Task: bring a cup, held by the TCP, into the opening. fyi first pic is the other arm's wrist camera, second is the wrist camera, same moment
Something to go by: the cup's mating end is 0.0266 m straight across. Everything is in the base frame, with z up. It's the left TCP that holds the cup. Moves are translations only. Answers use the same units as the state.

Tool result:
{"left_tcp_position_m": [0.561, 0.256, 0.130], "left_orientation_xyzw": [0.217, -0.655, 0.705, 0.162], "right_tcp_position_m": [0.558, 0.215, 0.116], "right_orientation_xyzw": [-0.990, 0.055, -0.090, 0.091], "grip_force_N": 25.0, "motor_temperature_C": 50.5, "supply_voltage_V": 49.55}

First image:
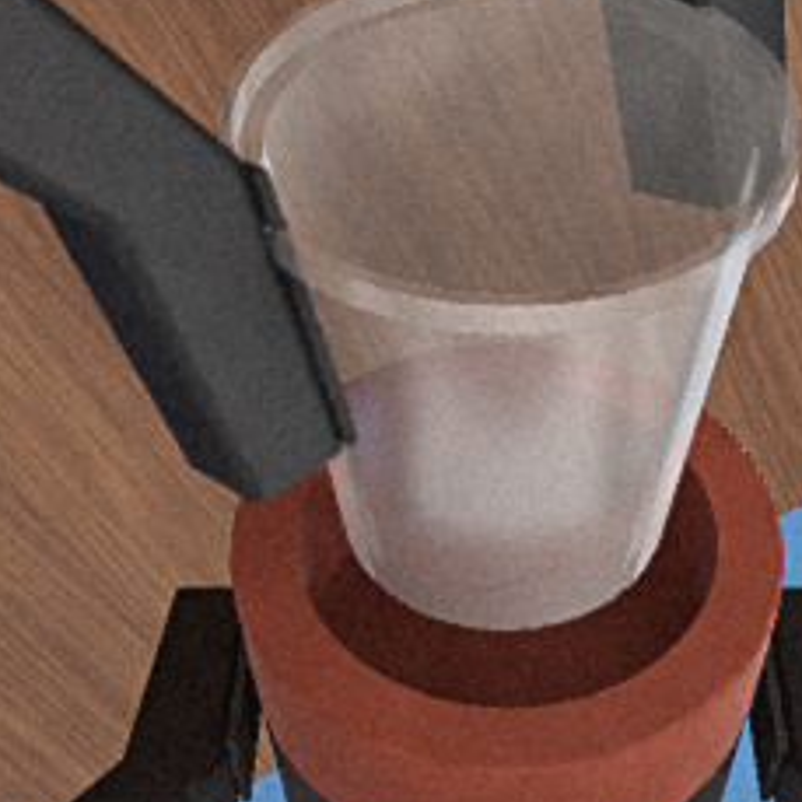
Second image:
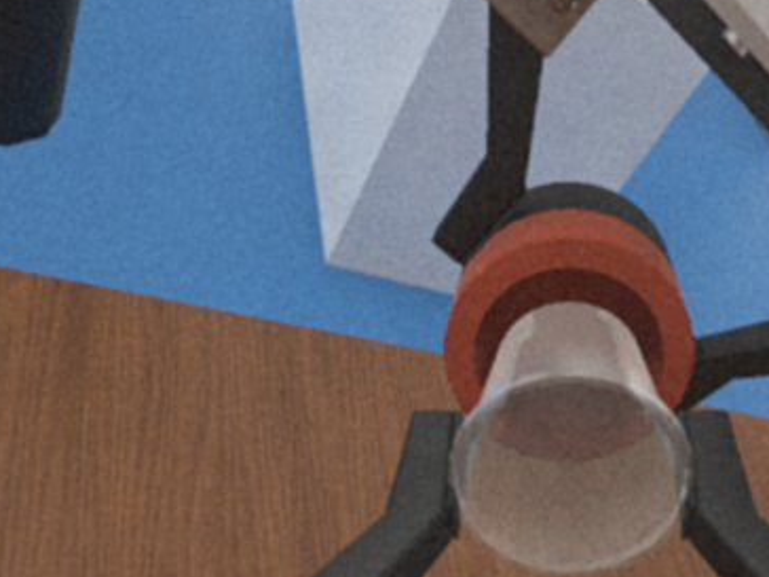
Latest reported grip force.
25.0 N
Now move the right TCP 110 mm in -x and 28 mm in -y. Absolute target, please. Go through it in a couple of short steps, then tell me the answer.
Now at [0.558, 0.215, 0.116]
Move by [-0.110, -0.028, 0.000]
x: 0.558 - 0.110 = 0.448
y: 0.215 - 0.028 = 0.187
z: 0.116 + 0.000 = 0.116
Answer: [0.448, 0.187, 0.116]
